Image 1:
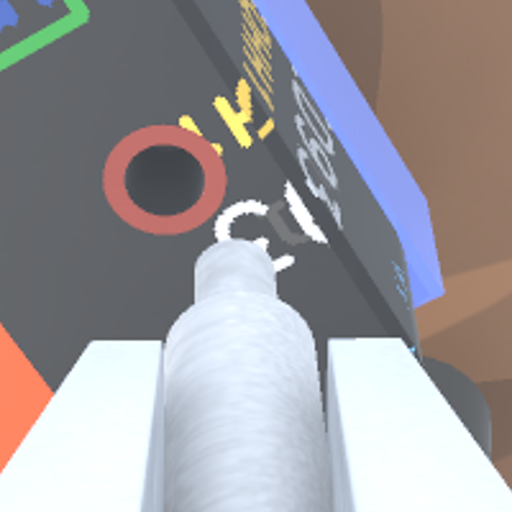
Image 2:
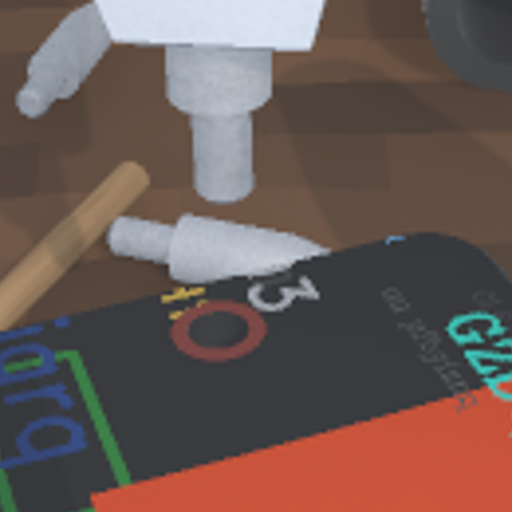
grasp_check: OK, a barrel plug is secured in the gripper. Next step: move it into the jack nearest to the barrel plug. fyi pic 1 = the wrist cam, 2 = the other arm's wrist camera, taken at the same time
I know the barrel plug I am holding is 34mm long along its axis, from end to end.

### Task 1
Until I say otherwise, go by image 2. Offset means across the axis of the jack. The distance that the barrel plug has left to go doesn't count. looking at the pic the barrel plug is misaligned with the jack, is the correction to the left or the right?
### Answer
to the left
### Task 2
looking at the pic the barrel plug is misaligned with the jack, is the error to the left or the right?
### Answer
to the right
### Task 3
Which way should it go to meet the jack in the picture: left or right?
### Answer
Left
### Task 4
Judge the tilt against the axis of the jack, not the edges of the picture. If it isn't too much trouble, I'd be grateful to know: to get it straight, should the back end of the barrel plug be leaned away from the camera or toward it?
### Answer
Toward
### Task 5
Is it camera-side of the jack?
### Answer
No.
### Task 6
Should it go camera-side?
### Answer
Yes.
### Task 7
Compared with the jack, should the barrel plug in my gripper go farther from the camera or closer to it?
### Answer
It should go closer to the camera.
